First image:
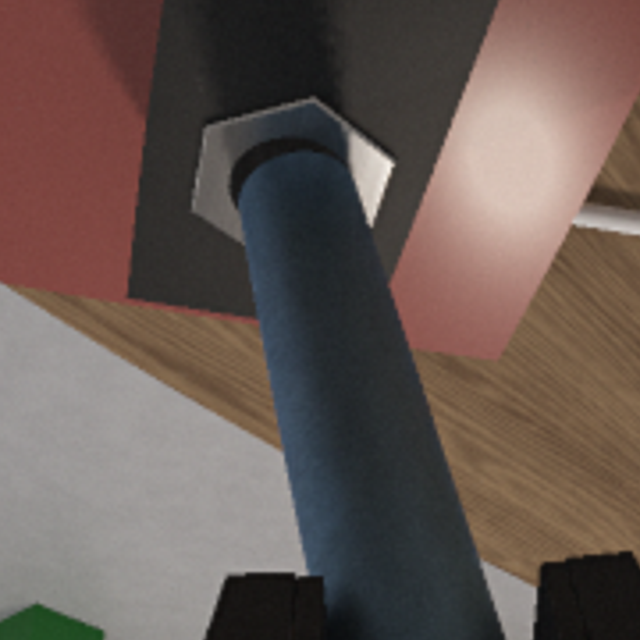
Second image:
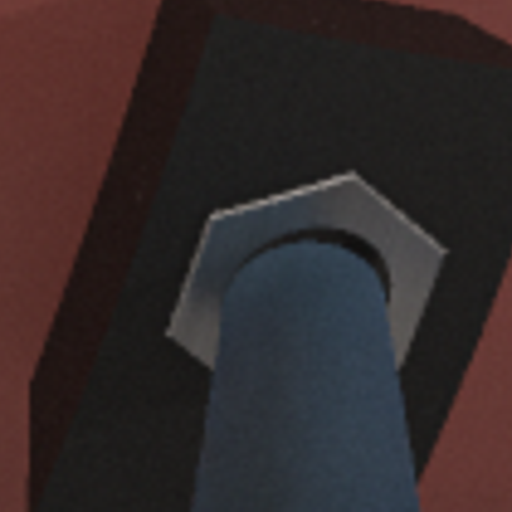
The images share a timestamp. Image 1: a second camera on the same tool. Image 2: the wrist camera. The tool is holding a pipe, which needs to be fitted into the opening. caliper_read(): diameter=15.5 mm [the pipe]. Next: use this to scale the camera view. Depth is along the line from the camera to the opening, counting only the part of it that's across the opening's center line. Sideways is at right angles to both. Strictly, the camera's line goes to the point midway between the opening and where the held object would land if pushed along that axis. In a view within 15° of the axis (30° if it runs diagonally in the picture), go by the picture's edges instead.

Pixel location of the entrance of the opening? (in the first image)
(290, 188)

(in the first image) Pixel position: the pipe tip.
(298, 200)

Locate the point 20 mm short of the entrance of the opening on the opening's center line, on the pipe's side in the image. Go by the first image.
(285, 297)

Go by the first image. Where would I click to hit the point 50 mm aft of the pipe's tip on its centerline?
(385, 538)

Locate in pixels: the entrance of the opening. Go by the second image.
(309, 298)

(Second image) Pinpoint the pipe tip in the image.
(303, 310)

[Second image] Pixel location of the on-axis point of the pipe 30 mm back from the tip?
(305, 460)

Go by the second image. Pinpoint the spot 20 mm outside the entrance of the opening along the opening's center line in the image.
(355, 385)

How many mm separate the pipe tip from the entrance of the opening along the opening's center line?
3 mm

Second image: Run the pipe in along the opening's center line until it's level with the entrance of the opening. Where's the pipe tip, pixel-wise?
(298, 300)

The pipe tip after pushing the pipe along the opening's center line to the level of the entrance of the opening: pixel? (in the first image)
(298, 187)

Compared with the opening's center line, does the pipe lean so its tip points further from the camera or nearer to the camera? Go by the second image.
further

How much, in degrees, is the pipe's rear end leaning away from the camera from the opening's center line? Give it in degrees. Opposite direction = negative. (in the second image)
-5

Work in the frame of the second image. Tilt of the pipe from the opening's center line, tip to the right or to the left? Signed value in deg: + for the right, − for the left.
9

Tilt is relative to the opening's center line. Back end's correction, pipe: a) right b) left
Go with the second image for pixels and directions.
a
